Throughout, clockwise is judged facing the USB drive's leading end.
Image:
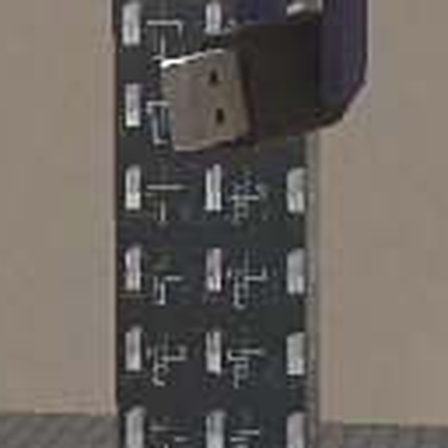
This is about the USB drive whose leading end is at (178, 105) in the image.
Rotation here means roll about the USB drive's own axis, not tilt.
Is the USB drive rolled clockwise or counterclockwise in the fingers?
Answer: Counterclockwise
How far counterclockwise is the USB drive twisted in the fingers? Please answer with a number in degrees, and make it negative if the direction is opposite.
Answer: 12
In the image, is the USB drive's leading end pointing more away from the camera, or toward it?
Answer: Toward
